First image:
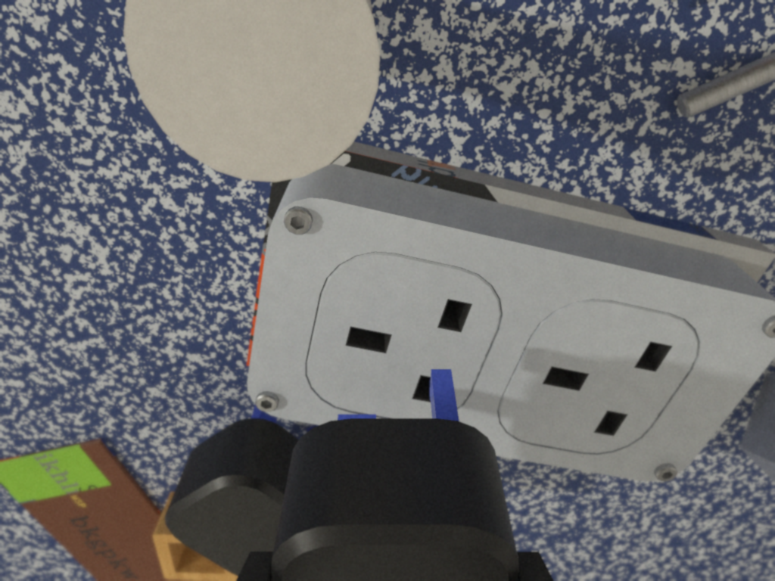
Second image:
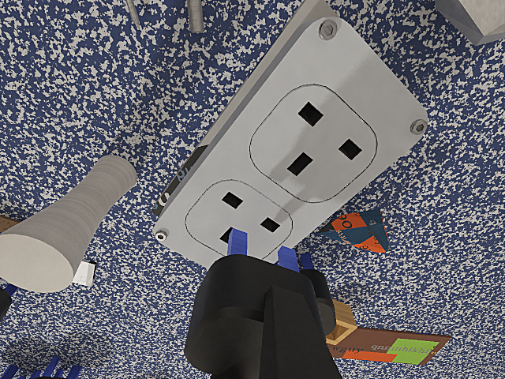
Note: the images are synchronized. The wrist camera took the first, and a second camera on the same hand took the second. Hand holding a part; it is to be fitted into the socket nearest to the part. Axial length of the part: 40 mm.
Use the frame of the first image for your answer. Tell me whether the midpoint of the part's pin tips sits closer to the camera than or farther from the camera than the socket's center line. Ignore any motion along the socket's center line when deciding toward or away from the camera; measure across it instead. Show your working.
The first image: leading end at (392, 419), socket at (400, 346)
The second image: leading end at (253, 257), socket at (239, 226)
Let g be the gap along the axis, d the offset away from the first image's camera, and s the offset to the right in the first image
s ≈ -2.0 mm
In the first image it looks 15.4 mm out along the axis: 0.61 g + 0.79 d + 0.01 s = 15.4
In the second image it looks 6.7 mm across the axis (right is positive): 0.94 d + 0.33 s = 6.7
Solving: g = 15.1 mm, d = 7.8 mm
So: farther
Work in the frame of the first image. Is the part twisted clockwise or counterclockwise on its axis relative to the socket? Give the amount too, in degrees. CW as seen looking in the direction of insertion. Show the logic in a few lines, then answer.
Across its leading end, its midline runs from (338, 419) to (446, 419)
Matched to the socket, that would run from (339, 409) to (444, 428)
So it's rolled about 14° counterclockwise
So: 14° counterclockwise
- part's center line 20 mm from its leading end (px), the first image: (393, 499)
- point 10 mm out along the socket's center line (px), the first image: (401, 375)
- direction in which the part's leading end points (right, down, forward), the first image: [0.00, -0.52, 0.85]
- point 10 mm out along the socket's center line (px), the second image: (238, 240)
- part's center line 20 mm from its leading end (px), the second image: (253, 296)
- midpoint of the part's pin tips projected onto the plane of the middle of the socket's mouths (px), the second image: (252, 234)
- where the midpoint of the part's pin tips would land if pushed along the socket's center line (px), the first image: (392, 373)
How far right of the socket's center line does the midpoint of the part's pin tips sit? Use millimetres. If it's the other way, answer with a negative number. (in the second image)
6.5
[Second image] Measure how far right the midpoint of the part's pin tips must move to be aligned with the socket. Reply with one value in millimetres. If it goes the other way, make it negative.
-6.5
